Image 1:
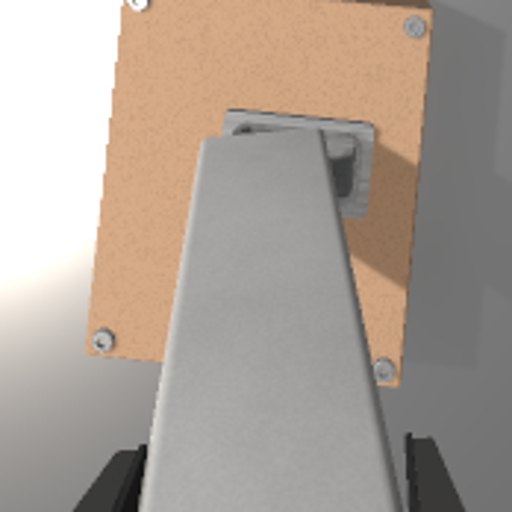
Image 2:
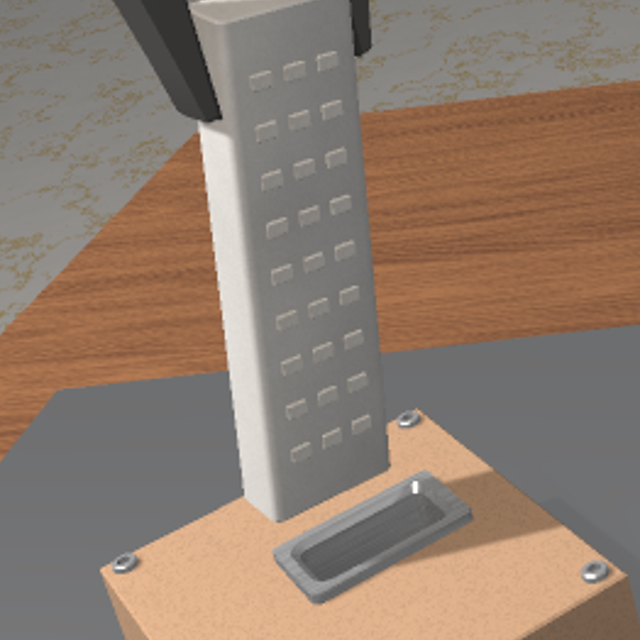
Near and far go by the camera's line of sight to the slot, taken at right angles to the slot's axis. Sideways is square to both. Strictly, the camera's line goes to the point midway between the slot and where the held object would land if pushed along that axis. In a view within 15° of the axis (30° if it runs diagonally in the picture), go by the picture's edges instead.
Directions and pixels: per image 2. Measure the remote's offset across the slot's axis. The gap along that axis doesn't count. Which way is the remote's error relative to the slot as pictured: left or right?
Left

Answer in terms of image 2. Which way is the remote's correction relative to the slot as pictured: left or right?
Right

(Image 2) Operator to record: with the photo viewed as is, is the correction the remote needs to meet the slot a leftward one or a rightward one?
Rightward

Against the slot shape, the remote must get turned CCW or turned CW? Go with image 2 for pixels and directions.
CW

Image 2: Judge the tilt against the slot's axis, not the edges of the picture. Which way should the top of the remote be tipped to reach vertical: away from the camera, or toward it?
away

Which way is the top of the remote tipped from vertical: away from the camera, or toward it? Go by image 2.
toward

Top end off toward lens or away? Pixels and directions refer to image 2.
toward

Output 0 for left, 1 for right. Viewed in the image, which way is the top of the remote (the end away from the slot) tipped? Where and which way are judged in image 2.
1

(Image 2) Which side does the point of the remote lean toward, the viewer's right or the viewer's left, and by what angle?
The viewer's left, 9°

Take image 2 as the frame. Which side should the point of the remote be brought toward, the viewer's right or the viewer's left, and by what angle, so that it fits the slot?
The viewer's right, 9°
